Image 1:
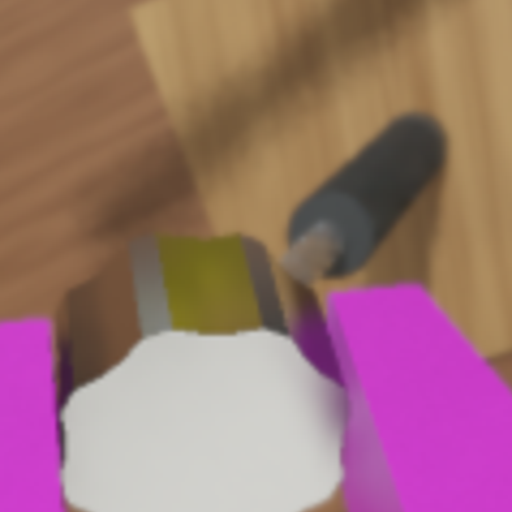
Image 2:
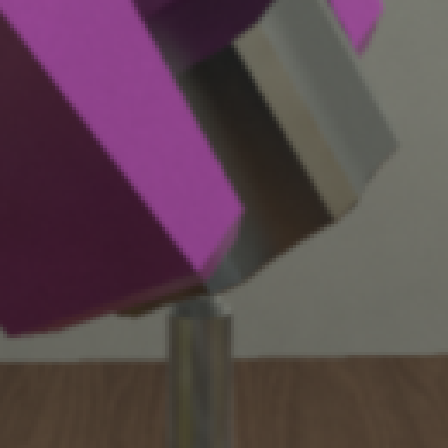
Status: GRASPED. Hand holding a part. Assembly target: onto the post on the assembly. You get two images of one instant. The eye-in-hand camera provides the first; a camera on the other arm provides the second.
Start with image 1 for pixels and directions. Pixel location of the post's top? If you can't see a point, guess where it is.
x=206, y=368
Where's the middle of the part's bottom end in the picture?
x=186, y=343
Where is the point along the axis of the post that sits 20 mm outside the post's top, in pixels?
x=146, y=433
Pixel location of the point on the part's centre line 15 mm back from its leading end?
x=205, y=445
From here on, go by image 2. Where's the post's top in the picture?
x=199, y=296
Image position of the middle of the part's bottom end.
x=251, y=213
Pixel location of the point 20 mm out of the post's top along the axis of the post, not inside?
x=197, y=37
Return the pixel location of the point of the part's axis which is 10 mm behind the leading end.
x=188, y=104
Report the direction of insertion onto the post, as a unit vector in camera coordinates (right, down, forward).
[0.01, 1.00, -0.07]
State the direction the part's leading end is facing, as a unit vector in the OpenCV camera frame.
[0.48, 0.87, 0.11]
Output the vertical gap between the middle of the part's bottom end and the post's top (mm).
6.6 mm
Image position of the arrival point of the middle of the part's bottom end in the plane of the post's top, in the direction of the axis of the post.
x=252, y=300
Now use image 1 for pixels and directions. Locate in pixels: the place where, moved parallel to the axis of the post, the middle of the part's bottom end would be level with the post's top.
x=205, y=325
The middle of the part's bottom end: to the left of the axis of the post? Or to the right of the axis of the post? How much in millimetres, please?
Left, 0.2 mm
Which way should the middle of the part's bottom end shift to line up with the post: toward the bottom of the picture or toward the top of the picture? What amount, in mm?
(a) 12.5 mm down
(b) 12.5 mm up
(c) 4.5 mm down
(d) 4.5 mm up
c
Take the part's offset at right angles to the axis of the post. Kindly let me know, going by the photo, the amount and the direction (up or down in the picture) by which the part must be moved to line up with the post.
Down, 4.5 mm
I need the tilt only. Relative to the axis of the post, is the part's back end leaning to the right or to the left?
Right
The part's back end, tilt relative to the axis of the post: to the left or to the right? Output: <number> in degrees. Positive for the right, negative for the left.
21.3
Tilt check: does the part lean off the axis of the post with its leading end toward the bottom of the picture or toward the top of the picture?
Up
